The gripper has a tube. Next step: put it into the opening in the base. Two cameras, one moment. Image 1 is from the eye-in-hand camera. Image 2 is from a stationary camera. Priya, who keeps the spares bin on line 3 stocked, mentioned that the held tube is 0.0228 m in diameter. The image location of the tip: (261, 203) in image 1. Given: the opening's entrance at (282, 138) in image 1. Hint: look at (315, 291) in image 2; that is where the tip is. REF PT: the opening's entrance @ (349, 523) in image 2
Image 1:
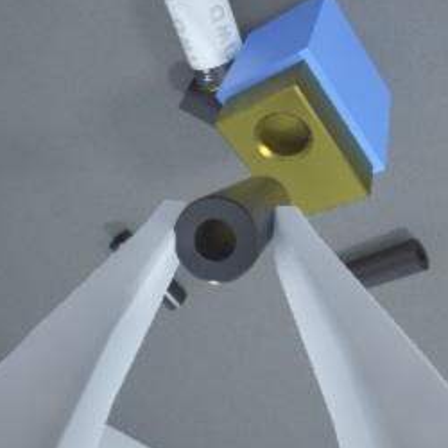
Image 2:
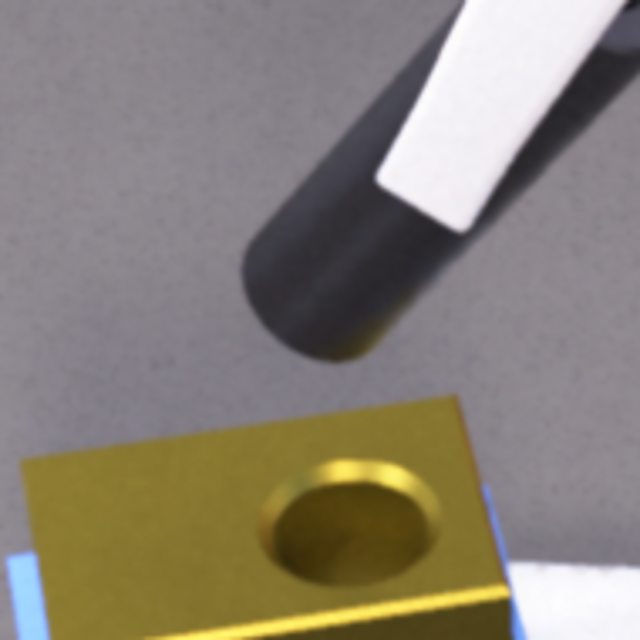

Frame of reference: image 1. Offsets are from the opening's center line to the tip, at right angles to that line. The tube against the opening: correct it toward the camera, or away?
toward the camera
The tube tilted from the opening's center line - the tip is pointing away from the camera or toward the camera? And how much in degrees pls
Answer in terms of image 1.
away, 34°
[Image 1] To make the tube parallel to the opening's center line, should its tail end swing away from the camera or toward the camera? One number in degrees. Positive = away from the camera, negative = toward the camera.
34
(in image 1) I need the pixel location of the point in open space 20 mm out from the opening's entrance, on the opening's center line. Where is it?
(274, 164)
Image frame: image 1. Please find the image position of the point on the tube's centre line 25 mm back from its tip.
(251, 211)
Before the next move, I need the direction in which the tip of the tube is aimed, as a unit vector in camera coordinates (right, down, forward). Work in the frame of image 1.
[0.29, -0.05, 0.96]
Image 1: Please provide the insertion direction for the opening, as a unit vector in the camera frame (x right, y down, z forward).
[0.32, -0.60, 0.73]
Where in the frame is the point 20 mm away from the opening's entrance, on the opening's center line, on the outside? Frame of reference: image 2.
(340, 422)
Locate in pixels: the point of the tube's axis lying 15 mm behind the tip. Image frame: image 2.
(364, 238)
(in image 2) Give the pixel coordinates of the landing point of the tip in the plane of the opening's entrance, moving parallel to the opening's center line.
(337, 517)
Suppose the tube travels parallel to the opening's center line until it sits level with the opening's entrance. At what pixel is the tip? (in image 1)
(281, 142)
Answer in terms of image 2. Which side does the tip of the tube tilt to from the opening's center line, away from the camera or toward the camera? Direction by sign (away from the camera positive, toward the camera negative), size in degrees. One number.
20
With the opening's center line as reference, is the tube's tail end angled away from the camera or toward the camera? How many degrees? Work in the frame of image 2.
toward, 20°
